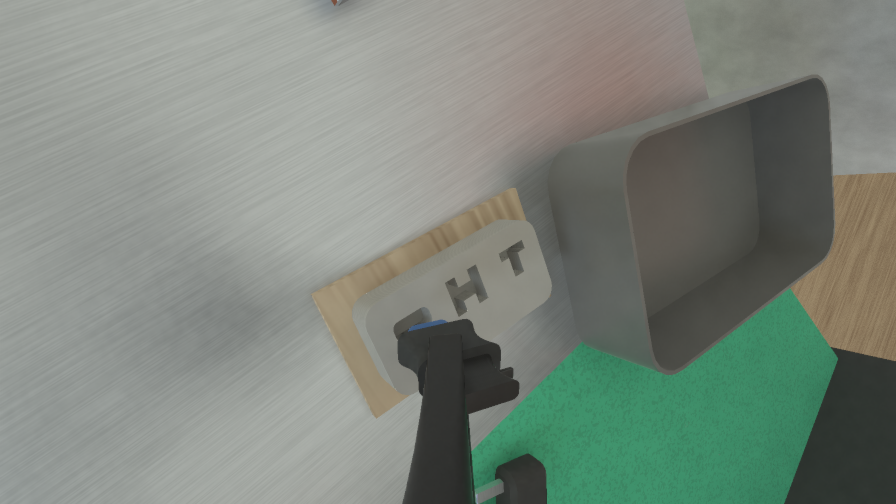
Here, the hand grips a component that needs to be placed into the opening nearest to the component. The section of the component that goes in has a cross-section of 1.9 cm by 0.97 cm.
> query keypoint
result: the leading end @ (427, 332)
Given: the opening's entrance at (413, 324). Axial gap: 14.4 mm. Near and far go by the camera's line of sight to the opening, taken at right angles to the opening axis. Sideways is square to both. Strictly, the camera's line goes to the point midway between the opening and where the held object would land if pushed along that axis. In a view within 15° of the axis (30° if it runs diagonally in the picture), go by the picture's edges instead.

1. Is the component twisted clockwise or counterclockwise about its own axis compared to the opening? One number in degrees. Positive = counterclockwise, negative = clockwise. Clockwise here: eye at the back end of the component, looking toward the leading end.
-18

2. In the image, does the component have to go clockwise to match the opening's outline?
No.

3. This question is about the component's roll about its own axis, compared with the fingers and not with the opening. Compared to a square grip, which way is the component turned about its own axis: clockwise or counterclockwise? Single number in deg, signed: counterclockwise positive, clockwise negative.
-6

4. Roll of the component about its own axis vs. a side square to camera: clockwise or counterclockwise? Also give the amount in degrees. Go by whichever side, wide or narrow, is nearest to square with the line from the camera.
Clockwise, 35°

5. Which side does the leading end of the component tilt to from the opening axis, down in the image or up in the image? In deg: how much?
Up, 11°

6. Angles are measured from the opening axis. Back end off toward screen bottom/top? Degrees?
Toward screen bottom, 11°

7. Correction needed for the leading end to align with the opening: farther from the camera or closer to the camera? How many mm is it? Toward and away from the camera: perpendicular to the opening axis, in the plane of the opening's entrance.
Closer, 0.1 mm

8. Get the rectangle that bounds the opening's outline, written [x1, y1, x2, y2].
[393, 307, 431, 342]

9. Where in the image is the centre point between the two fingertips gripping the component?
(448, 356)

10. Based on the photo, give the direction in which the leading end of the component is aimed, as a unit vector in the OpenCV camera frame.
[-0.42, -0.27, 0.86]

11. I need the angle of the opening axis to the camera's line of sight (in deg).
29°

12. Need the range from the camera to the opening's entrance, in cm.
20.7 cm

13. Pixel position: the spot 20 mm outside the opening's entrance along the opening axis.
(433, 335)

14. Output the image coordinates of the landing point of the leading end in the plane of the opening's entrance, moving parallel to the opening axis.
(413, 324)

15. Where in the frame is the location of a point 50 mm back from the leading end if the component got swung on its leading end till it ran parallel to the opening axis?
(496, 368)
